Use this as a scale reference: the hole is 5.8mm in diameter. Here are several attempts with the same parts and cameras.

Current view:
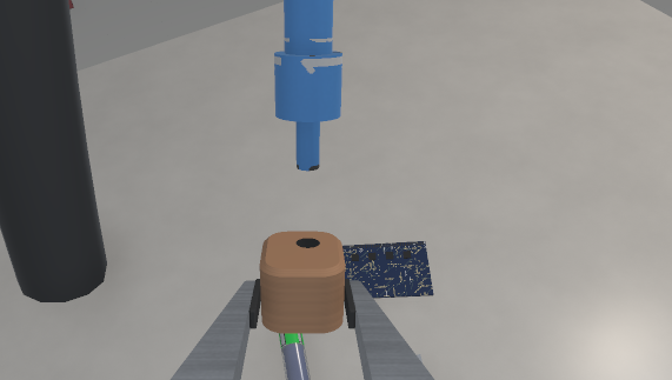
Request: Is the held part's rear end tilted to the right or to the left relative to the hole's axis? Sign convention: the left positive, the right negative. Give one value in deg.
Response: 0.0
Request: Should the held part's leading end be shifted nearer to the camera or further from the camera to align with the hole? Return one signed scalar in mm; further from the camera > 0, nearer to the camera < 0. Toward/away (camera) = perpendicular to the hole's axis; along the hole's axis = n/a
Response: 0
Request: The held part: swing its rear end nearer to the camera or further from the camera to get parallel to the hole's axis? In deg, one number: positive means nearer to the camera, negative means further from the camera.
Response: 0.0
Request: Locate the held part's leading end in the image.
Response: (307, 167)
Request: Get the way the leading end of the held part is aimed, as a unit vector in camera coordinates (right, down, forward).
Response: [0.00, 0.90, 0.43]

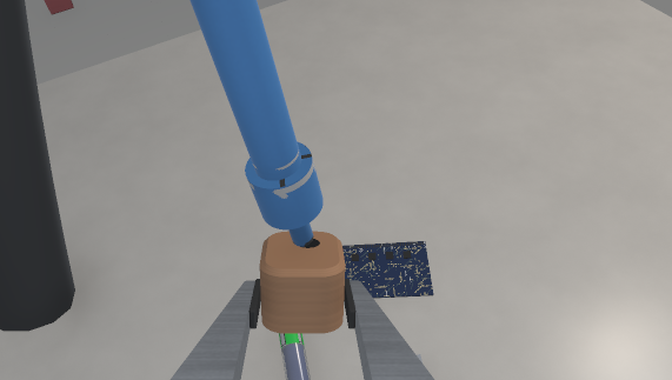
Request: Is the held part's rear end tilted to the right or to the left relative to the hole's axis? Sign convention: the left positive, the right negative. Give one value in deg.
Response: 12.0
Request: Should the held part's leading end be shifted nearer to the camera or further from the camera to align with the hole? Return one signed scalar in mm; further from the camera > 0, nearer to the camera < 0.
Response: 0
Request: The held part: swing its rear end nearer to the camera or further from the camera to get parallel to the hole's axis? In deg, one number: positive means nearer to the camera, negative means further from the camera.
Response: -26.0
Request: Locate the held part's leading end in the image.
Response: (303, 238)
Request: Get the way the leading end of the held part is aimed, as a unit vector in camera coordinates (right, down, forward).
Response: [0.21, 0.61, 0.77]

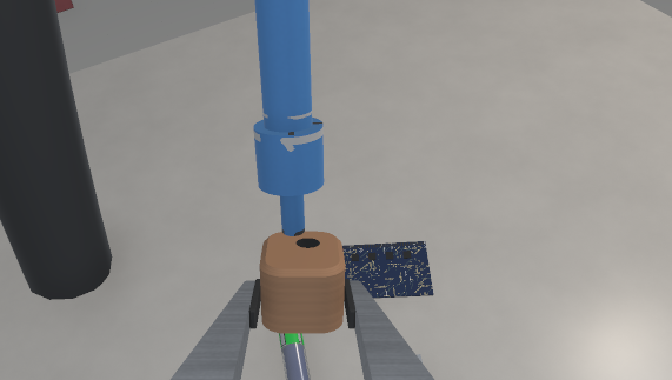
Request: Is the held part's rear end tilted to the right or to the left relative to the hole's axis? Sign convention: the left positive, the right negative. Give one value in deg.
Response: 2.1
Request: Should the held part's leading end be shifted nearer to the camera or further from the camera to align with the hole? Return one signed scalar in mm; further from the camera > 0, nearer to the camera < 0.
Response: 6
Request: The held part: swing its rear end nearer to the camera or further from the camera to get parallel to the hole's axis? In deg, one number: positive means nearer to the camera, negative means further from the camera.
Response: -4.2
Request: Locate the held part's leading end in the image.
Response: (293, 231)
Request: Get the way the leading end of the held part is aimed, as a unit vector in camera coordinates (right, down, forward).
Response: [0.04, 0.87, 0.50]

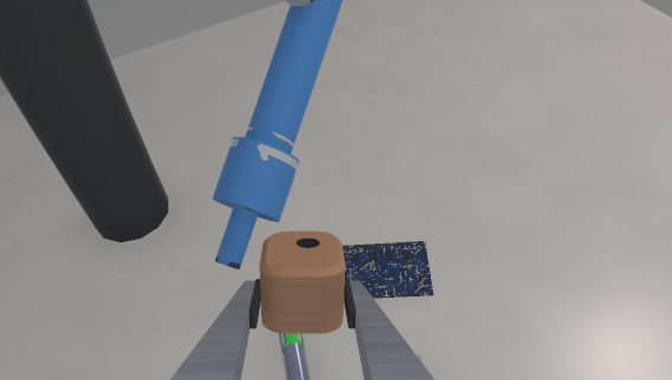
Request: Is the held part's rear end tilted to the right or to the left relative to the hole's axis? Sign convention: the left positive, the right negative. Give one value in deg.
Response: -20.2
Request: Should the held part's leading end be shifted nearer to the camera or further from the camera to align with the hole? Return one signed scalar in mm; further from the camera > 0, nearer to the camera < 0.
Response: 21
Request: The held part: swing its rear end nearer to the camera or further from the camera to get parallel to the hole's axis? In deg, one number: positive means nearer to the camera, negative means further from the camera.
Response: 27.2
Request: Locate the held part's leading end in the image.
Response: (227, 265)
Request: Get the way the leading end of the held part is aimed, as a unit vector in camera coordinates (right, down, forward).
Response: [-0.32, 0.95, -0.04]

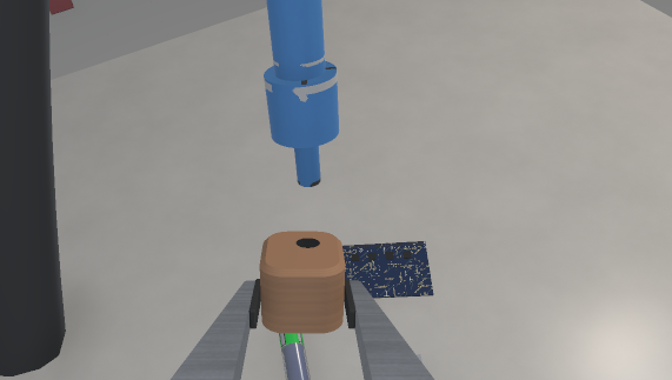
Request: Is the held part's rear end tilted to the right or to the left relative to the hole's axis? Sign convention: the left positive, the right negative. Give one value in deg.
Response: 4.5
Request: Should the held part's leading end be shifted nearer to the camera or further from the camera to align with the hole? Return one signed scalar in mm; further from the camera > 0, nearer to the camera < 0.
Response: 4
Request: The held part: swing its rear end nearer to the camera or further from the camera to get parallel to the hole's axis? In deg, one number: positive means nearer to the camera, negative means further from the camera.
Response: -12.4
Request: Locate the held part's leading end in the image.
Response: (309, 181)
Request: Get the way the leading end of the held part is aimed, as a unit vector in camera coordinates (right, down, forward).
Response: [0.08, 0.79, 0.61]

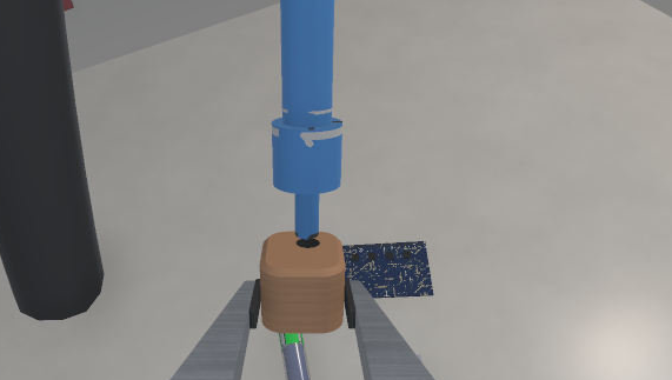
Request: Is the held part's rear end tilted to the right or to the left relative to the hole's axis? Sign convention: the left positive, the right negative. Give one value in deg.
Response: 0.1
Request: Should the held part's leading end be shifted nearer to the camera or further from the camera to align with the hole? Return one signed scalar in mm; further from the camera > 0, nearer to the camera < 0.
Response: 10
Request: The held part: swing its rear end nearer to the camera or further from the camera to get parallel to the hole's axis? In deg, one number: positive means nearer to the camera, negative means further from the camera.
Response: 0.2
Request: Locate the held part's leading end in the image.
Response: (306, 234)
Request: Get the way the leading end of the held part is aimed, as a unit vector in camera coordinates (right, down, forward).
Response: [0.00, 0.90, 0.43]

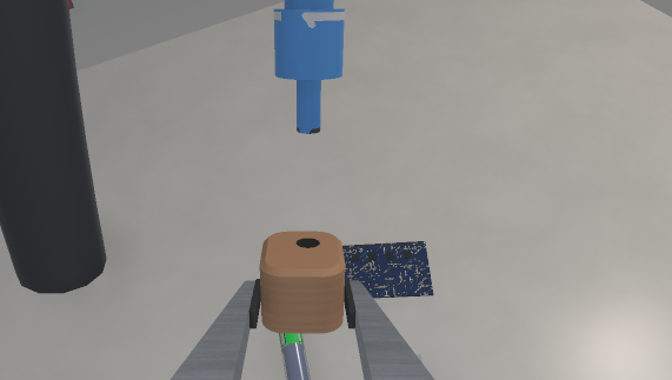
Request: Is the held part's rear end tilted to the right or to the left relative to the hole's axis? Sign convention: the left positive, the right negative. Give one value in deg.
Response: 0.0
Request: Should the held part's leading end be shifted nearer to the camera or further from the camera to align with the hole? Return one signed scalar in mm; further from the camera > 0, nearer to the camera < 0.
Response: 0
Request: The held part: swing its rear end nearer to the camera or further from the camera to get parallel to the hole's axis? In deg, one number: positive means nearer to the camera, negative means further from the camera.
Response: 0.0
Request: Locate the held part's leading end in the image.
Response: (308, 131)
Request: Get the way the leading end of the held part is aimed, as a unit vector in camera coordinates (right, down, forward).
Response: [0.00, 0.90, 0.43]

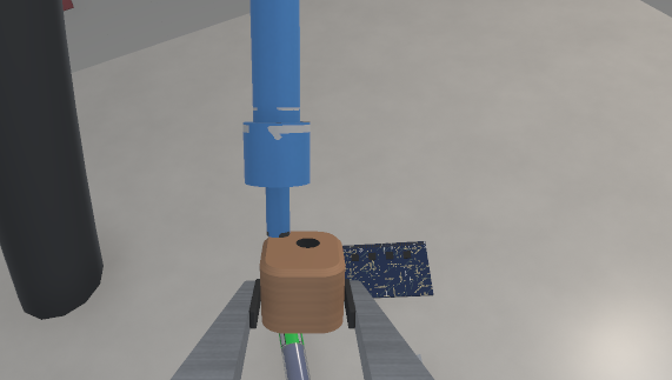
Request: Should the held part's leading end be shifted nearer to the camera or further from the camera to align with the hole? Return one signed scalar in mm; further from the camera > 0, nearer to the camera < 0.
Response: 8
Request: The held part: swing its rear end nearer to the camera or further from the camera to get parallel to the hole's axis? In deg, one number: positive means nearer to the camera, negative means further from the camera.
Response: 10.0
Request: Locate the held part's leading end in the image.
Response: (278, 235)
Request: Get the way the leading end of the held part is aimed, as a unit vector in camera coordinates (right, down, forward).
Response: [0.00, 0.96, 0.27]
